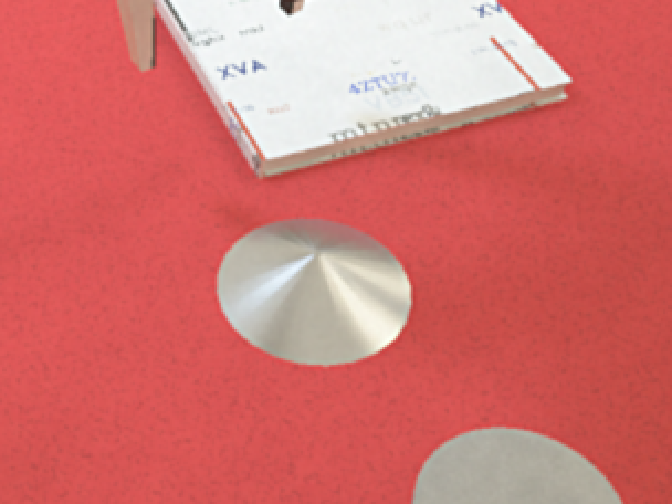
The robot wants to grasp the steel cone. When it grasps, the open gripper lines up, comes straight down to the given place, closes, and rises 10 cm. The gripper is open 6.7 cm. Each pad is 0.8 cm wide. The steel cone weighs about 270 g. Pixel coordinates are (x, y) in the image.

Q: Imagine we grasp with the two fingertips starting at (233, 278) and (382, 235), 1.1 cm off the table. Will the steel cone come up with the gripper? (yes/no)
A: no
